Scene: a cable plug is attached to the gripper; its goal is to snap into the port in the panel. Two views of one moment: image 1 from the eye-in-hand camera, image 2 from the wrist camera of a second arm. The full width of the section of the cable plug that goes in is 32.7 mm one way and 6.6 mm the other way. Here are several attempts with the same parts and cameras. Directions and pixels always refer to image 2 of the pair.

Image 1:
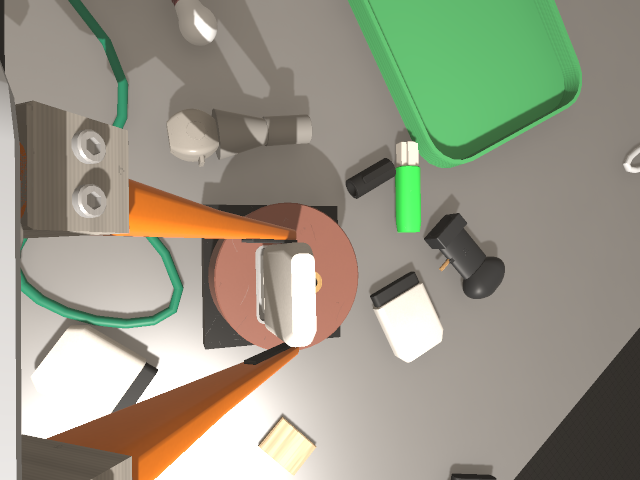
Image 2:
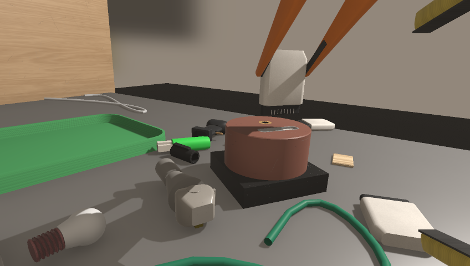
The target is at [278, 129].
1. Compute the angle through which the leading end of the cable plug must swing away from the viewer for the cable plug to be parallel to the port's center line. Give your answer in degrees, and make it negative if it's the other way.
0
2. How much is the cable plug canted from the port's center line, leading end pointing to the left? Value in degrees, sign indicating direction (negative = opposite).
0
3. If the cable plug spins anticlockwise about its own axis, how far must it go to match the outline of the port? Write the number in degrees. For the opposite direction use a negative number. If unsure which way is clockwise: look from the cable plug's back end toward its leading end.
0
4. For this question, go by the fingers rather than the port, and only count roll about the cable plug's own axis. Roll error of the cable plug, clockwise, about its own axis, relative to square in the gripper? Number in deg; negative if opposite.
0
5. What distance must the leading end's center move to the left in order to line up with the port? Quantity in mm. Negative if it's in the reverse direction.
0.0
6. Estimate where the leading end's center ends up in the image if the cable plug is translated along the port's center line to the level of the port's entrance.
[278, 129]

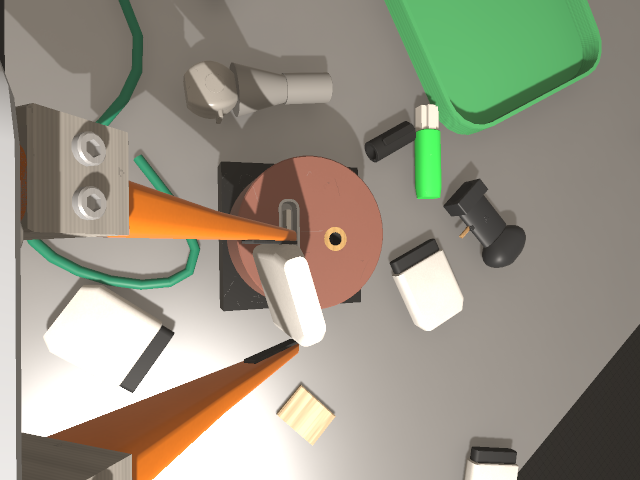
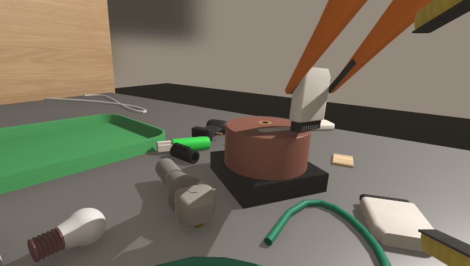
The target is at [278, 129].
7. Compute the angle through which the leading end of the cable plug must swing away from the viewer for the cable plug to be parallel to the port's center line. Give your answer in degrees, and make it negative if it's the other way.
3
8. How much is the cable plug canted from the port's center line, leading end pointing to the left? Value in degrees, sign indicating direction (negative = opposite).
2
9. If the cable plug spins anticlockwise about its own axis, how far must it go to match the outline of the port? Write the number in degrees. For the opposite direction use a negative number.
-17
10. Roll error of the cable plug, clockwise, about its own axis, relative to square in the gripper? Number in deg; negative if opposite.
-17
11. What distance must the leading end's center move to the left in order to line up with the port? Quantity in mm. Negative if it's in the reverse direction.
20.3
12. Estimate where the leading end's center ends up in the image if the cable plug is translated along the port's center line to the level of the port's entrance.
[305, 130]
